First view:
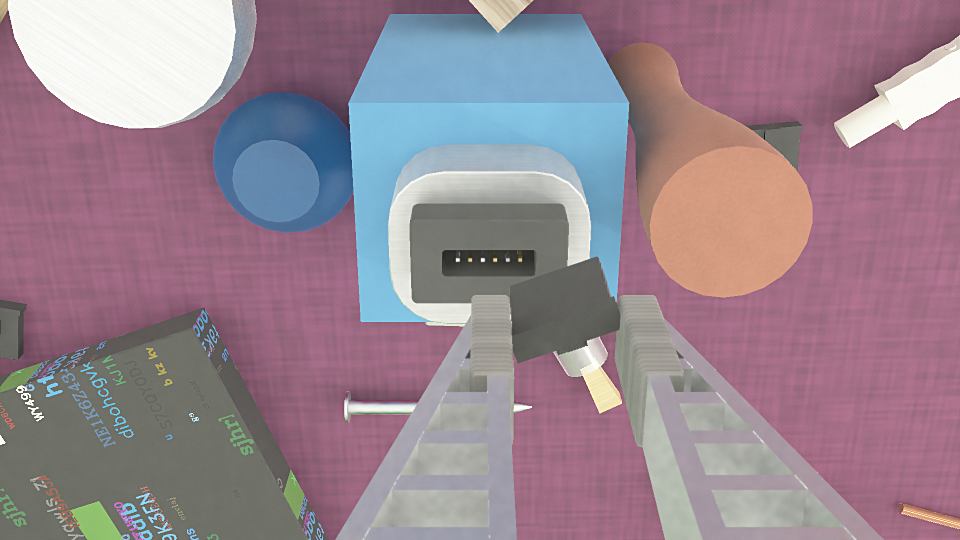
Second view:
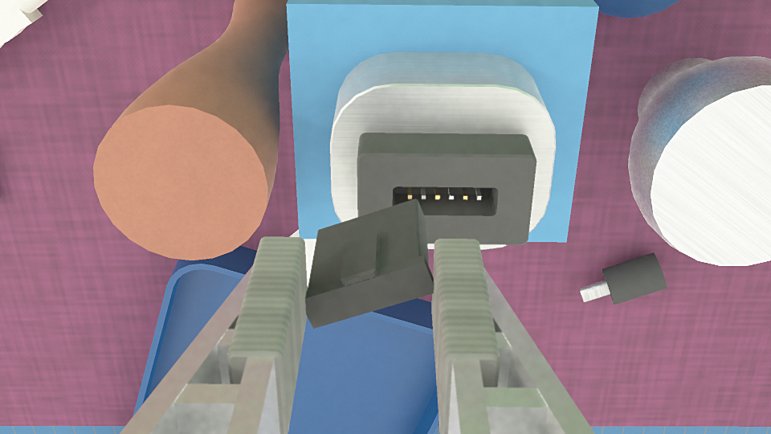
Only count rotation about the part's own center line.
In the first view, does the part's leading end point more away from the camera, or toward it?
away

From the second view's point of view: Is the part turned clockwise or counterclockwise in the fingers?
counterclockwise
